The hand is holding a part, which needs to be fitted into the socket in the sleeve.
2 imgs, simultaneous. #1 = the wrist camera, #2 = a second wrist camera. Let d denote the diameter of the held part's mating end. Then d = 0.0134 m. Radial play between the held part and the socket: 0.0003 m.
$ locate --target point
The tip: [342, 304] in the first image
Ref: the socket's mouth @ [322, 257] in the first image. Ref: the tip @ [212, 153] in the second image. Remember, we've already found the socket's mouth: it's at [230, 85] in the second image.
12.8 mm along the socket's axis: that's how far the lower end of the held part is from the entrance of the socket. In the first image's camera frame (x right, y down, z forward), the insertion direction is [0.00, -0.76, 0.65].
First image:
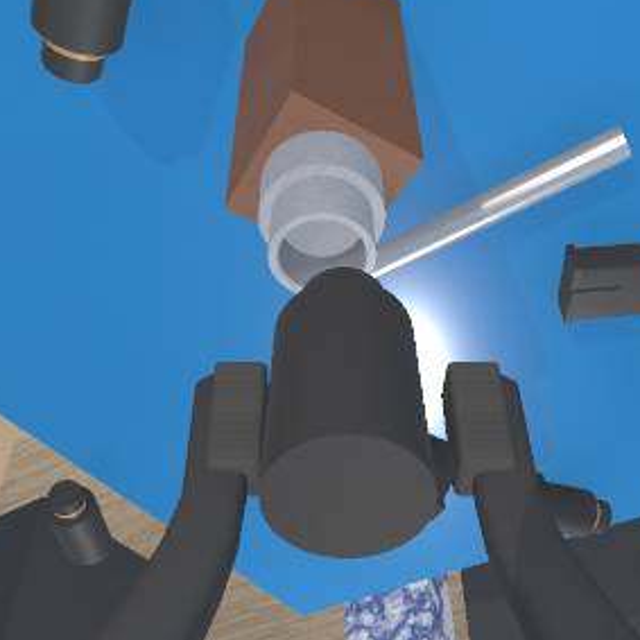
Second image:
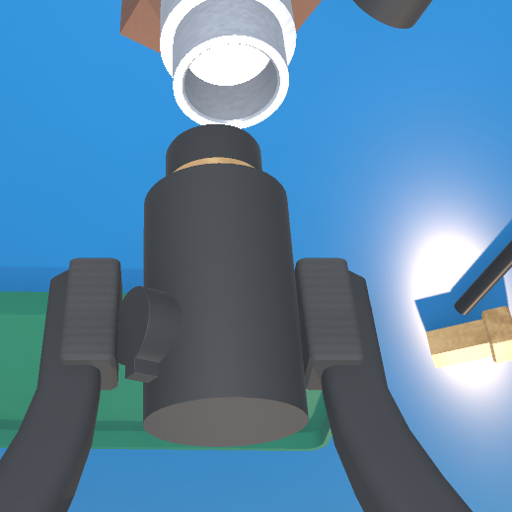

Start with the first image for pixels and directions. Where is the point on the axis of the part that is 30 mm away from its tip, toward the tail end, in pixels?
[346, 442]

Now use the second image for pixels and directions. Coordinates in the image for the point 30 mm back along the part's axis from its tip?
[222, 350]

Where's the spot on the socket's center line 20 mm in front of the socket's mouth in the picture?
[237, 181]

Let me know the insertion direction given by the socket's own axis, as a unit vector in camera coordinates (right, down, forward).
[0.00, -0.80, 0.60]

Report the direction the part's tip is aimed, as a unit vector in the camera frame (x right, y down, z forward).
[-0.01, -0.89, 0.45]

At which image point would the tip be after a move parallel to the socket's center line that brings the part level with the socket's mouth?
[210, 94]

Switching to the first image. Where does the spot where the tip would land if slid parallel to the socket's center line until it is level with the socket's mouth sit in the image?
[341, 249]

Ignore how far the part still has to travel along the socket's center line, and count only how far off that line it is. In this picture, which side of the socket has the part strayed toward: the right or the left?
It has strayed toward the right.

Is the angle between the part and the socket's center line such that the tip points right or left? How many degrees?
0°

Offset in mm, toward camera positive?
2 mm

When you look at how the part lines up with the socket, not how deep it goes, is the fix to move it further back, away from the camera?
Yes

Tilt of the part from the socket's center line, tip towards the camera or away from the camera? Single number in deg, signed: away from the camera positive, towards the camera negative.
10

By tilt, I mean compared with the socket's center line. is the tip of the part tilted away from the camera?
yes

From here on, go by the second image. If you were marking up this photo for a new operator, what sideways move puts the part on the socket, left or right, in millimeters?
Right, 3 mm

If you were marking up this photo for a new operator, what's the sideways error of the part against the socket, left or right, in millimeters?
Left, 3 mm
